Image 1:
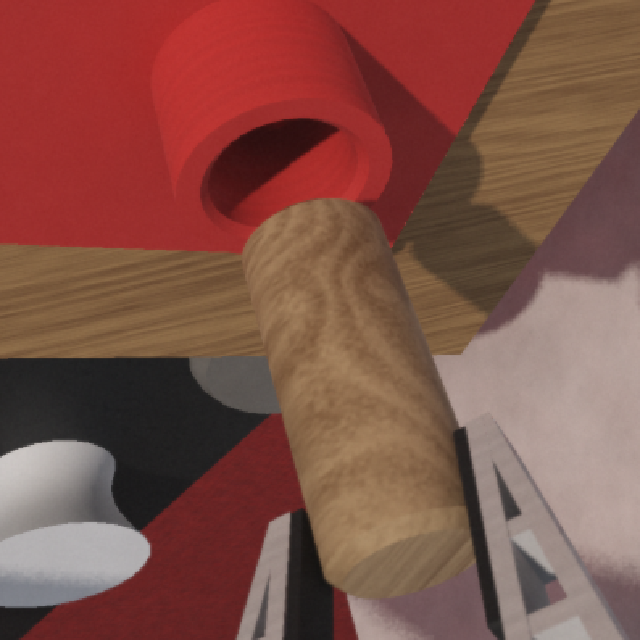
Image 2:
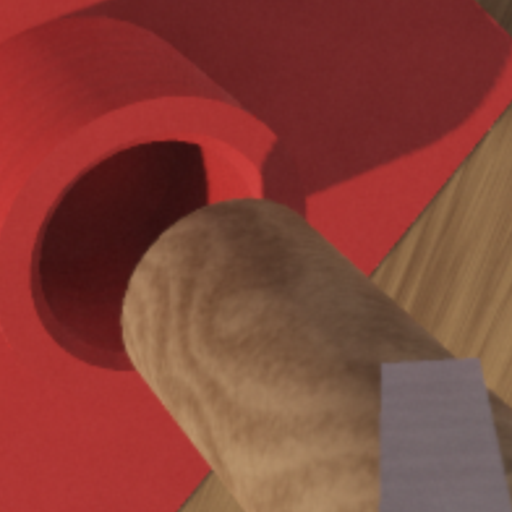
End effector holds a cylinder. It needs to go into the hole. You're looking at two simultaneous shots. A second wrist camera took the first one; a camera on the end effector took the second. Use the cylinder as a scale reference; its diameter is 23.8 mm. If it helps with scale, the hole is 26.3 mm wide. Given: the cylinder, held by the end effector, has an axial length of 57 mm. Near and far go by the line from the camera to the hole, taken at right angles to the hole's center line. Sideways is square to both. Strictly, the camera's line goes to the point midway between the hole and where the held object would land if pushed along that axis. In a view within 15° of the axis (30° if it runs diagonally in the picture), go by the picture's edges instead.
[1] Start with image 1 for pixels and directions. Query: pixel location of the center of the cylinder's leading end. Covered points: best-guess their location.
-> [310, 239]
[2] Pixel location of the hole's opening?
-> [286, 182]
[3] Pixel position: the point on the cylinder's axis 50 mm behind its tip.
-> [400, 516]
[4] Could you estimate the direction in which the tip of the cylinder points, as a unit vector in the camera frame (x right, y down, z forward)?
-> [-0.25, -0.74, 0.62]
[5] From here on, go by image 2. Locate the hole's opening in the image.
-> [156, 254]
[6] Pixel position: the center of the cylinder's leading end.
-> [219, 291]
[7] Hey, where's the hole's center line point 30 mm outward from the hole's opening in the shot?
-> [273, 385]
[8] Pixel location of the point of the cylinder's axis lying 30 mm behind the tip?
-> [352, 436]
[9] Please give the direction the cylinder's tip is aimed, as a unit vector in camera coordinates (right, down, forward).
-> [-0.47, -0.36, 0.81]
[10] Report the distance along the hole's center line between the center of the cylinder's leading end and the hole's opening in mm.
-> 11.3 mm
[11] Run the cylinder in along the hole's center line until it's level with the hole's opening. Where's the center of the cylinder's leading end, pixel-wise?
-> [178, 246]
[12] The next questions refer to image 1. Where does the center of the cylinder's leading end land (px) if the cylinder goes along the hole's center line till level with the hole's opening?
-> [294, 190]
